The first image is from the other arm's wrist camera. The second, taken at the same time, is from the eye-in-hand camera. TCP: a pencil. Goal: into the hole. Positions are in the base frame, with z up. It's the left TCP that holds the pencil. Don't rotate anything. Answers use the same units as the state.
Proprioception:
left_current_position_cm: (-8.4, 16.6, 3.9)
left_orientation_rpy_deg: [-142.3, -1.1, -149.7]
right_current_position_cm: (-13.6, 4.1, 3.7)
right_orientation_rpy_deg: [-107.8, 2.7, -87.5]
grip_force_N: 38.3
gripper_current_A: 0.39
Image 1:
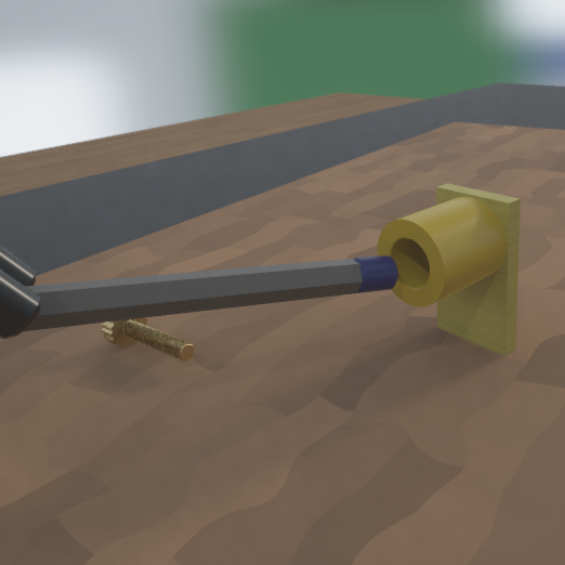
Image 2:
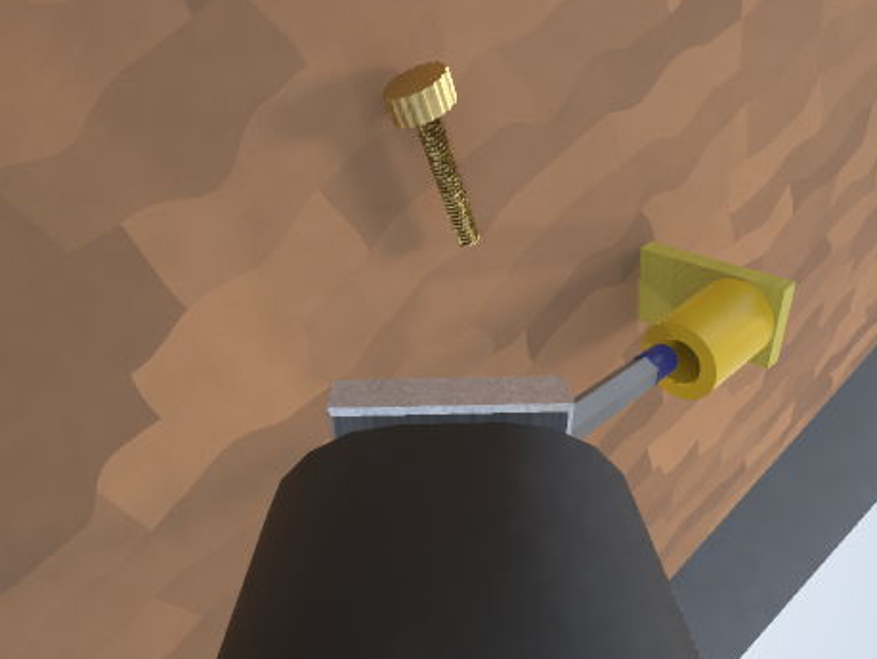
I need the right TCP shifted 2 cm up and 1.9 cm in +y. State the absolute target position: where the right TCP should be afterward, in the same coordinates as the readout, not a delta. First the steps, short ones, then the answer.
Now at (-13.6, 4.1, 3.7)
Move by (0.0, 1.9, 2.0)
x: -13.6 + 0.0 = -13.6
y: 4.1 + 1.9 = 6.0
z: 3.7 + 2.0 = 5.7
=> (-13.6, 6.0, 5.7)
